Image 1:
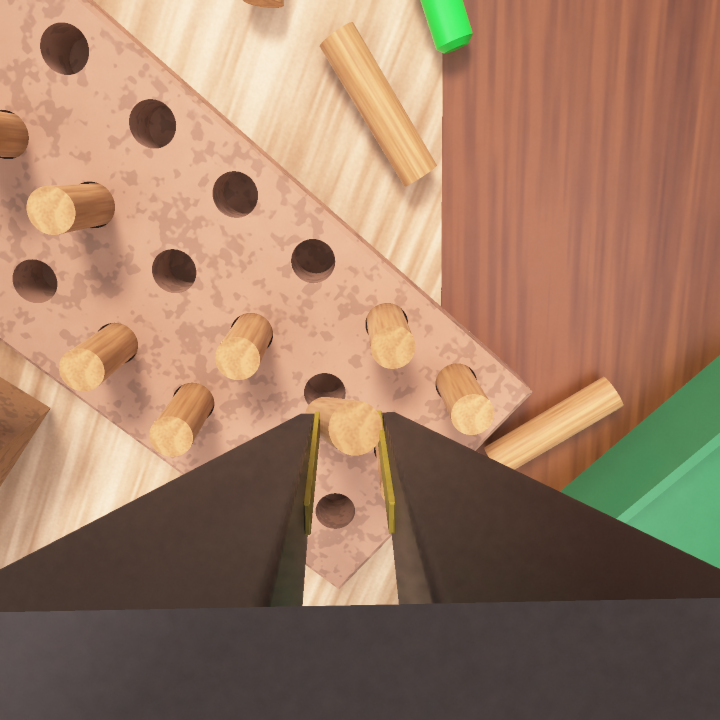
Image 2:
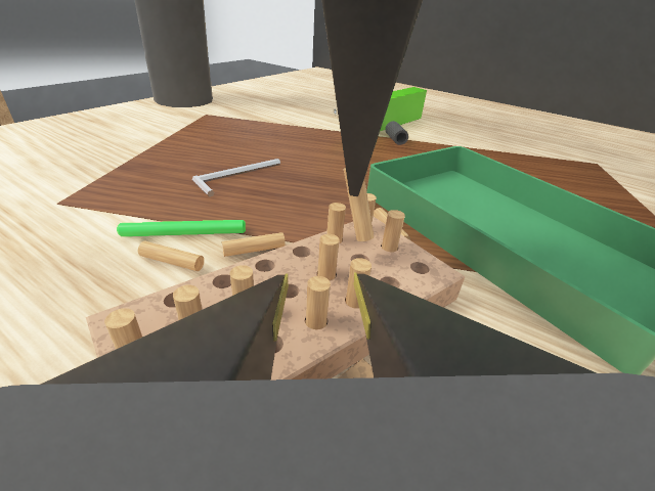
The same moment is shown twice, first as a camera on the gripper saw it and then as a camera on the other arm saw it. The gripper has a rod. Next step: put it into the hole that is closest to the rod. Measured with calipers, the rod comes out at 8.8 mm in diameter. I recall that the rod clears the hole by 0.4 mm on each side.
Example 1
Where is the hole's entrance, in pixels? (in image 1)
[324, 393]

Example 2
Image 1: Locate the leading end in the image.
[325, 417]

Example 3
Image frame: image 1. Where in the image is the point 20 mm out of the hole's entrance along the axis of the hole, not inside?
[322, 424]

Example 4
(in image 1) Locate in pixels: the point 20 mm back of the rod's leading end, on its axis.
[340, 422]

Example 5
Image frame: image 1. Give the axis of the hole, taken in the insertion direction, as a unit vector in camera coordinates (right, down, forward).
[-0.02, -0.27, 0.96]

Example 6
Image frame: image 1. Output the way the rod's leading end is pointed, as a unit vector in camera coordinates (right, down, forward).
[-0.19, 0.04, 0.98]

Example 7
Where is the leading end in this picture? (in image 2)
[365, 237]

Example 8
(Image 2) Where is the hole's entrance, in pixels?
[360, 259]

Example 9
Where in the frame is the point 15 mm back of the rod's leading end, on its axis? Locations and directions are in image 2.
[360, 209]

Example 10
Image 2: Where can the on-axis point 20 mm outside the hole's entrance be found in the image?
[364, 226]

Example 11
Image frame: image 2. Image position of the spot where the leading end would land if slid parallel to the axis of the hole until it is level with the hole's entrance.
[361, 259]

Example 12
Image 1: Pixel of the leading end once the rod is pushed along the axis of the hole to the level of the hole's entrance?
[326, 396]

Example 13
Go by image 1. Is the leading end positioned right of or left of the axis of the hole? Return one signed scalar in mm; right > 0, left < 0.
+0.5

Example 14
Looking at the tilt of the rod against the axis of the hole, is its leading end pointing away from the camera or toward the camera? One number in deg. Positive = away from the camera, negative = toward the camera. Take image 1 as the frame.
+19

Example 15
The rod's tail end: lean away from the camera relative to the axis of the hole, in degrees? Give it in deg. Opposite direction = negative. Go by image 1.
-19

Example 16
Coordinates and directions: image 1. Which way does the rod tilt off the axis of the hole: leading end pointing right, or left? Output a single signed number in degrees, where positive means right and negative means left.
-8

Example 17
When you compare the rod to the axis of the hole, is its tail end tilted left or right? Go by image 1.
Right

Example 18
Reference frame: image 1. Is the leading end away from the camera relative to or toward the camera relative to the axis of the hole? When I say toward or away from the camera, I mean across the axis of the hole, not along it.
Away
